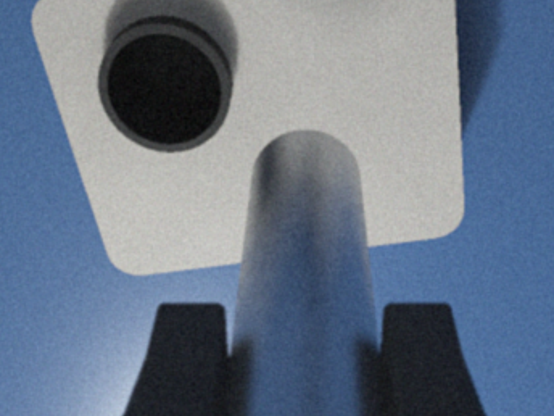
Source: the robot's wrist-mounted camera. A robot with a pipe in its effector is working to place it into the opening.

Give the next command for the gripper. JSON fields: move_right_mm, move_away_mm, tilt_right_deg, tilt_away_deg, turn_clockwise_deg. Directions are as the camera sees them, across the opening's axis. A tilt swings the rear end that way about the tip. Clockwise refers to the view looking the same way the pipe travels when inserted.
{"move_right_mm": -34.9, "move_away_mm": -2.3, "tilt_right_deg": 0, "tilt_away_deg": 0, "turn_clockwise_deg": 0}
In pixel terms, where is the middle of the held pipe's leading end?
(305, 180)
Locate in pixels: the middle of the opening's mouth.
(164, 91)
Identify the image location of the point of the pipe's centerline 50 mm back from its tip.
(305, 314)
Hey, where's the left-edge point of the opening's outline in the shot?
(106, 79)
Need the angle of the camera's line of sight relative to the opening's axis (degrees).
23°
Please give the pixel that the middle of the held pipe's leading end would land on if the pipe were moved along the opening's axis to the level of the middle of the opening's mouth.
(306, 130)
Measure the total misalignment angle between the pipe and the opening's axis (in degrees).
0°
